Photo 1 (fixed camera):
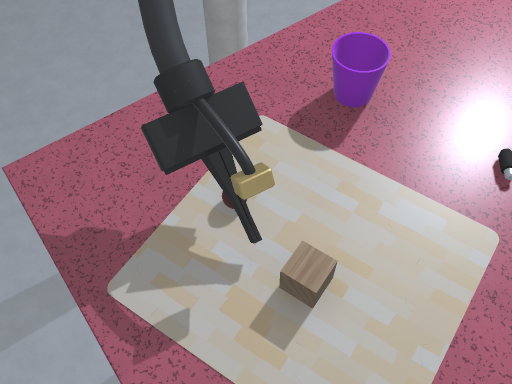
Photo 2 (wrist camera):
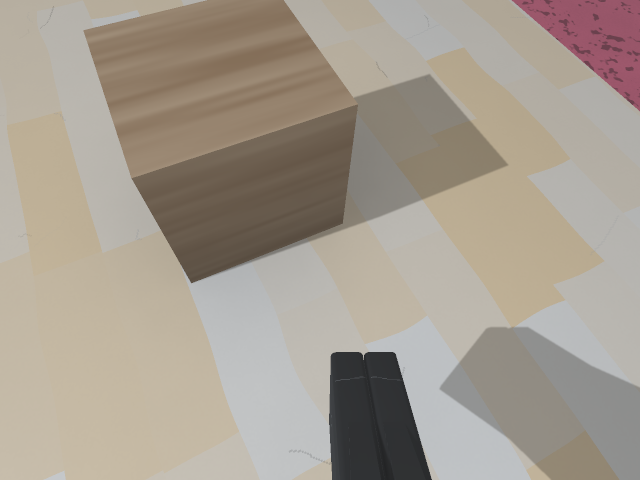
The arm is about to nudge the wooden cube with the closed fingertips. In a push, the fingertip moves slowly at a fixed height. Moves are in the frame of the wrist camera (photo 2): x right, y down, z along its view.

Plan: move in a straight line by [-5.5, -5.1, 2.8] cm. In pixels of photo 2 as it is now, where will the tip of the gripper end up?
[135, 150]

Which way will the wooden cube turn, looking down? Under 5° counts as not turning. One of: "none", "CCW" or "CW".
CW
